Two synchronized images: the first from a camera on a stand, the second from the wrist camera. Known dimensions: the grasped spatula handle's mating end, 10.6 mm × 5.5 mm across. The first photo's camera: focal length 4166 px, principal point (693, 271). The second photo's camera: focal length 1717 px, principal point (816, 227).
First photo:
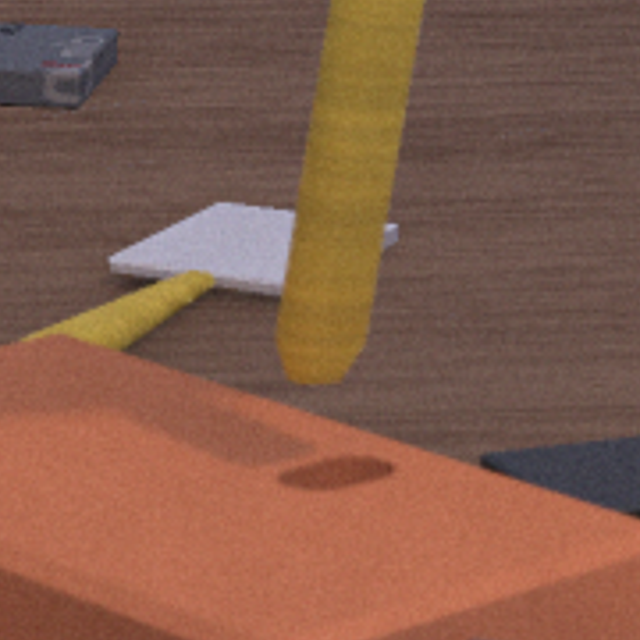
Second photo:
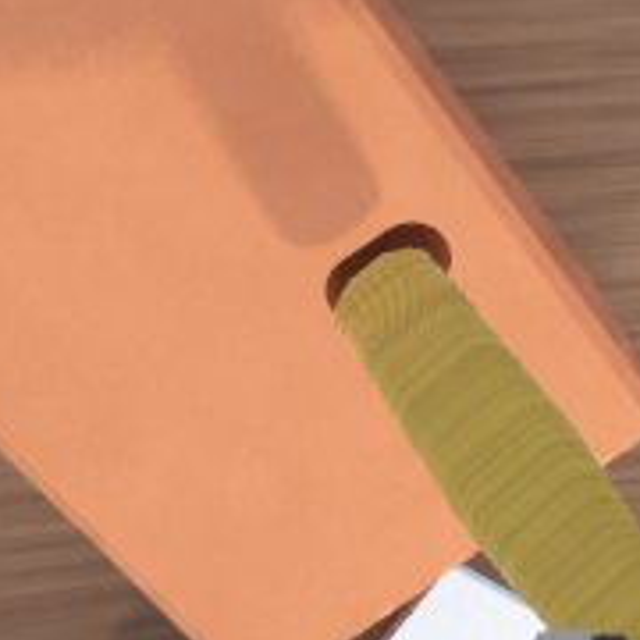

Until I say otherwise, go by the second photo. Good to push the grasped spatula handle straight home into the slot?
No. Tilt the grasped spatula handle's rear end 9 degrees left, pivoting on its leading end. Roll it 3 degrees clockwise, as seen from its rear end. Move the grasped spatula handle 1.3 mm right and 3.5 mm away from the camera. Then slide it straight in.
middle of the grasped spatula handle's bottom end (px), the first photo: (313, 379)
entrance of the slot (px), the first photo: (336, 473)
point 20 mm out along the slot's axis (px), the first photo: (342, 276)
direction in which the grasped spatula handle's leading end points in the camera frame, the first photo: [-0.18, 0.97, 0.18]
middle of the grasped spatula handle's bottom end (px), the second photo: (376, 280)
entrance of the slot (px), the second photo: (388, 274)
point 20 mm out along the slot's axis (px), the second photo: (411, 359)
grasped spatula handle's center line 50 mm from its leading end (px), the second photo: (552, 522)
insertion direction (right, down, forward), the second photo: [-0.32, -0.35, 0.88]
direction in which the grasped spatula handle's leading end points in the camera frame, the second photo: [-0.46, -0.31, 0.83]
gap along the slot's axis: 8.8 mm
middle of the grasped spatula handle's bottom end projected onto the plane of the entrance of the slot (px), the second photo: (367, 246)
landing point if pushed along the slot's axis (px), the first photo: (311, 464)
